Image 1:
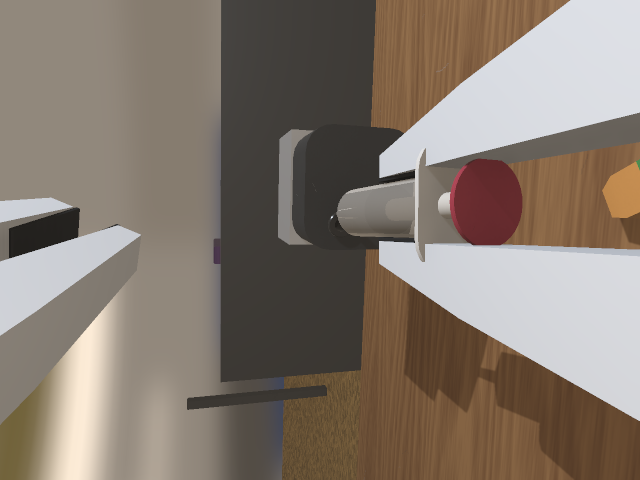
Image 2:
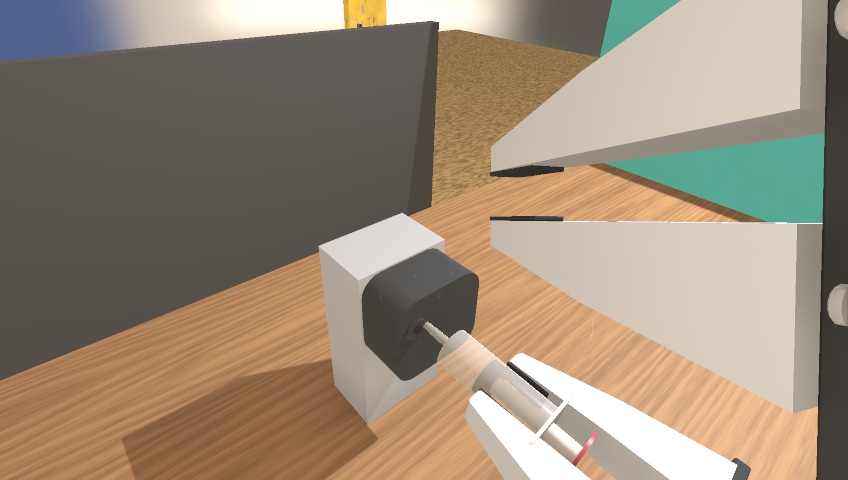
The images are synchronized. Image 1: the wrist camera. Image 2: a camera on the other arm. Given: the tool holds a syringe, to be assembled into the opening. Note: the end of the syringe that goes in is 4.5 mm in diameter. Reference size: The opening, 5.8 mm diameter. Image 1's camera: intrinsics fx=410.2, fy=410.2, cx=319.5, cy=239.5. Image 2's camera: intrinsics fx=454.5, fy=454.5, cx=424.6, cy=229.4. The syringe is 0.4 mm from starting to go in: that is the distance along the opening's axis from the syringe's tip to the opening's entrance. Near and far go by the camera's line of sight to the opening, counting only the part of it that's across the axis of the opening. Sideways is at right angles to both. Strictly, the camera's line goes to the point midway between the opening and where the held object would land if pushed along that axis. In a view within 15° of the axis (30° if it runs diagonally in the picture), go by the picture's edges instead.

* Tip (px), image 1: (340, 214)
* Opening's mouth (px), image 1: (341, 224)
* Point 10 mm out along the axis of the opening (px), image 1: (348, 226)
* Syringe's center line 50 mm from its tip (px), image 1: (408, 208)
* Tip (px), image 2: (425, 324)
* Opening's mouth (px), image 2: (417, 329)
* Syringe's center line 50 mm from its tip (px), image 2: (509, 397)
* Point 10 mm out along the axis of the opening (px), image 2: (431, 342)
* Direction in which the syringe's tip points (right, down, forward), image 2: [-0.71, -0.51, 0.49]
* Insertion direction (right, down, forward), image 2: [-0.66, -0.42, 0.63]
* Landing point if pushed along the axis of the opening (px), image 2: (425, 324)
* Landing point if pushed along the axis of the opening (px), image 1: (339, 214)
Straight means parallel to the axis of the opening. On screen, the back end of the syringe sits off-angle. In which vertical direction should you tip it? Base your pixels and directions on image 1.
Down
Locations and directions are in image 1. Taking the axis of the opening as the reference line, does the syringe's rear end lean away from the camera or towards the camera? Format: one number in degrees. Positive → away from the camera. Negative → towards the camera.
8
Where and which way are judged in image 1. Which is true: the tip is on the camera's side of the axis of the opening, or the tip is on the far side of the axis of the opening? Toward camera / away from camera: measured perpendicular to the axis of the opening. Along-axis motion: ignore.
Camera's side
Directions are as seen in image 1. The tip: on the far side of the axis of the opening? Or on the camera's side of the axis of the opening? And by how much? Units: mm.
Camera's side, 2 mm
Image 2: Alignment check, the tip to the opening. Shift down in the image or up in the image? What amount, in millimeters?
Down, 4 mm
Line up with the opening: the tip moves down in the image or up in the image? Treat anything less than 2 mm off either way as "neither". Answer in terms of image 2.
Down
